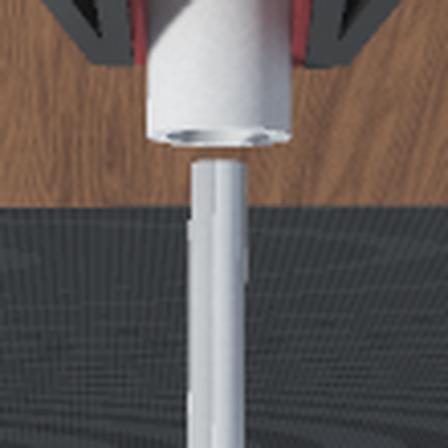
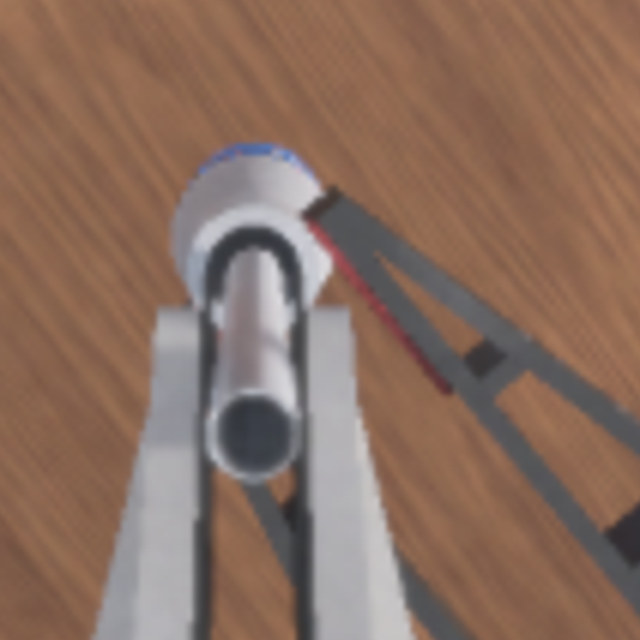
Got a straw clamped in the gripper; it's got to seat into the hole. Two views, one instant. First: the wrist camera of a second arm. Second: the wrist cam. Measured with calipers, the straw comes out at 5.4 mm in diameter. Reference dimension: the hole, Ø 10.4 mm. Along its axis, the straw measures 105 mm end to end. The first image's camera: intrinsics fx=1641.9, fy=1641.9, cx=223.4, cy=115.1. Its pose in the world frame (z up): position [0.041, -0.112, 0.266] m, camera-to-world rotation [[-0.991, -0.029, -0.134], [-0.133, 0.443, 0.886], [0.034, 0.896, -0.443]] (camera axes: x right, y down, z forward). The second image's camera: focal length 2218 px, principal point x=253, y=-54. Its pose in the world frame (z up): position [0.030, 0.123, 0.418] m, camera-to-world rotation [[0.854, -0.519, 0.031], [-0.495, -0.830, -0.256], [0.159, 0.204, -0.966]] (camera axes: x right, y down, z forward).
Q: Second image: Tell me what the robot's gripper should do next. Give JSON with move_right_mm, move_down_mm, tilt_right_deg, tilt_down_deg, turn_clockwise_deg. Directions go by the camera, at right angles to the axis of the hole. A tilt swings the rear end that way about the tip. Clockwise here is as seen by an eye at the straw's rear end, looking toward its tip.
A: {"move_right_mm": 0.0, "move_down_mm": 0.0, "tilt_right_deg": 0, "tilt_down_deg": 0, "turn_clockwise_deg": 0}
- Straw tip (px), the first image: x=218, y=164
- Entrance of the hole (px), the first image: x=218, y=137
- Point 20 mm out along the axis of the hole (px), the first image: x=216, y=341
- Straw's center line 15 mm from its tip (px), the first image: x=217, y=317
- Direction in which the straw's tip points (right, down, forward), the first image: [0.01, -0.99, 0.15]
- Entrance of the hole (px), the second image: x=253, y=272
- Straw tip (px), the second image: x=253, y=274
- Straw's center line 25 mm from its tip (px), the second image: x=253, y=297
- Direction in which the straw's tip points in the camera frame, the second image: [0.00, 0.06, 1.00]
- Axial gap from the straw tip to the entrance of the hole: 3 mm
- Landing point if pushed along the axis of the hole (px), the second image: x=253, y=272
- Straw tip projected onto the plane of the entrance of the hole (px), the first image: x=218, y=137
